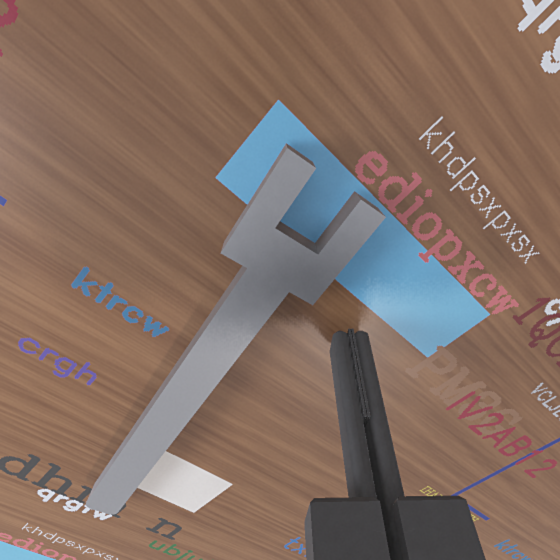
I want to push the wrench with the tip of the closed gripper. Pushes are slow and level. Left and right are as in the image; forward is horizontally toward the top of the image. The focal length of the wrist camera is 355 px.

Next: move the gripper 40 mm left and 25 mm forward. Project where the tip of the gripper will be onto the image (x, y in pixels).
(216, 273)

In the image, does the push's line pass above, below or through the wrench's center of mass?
Above it

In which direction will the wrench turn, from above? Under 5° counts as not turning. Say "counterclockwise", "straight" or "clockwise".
counterclockwise

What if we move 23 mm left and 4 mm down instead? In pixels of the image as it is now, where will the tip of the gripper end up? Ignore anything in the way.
(275, 333)

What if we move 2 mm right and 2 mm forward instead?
(354, 335)

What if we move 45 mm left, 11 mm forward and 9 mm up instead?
(199, 332)
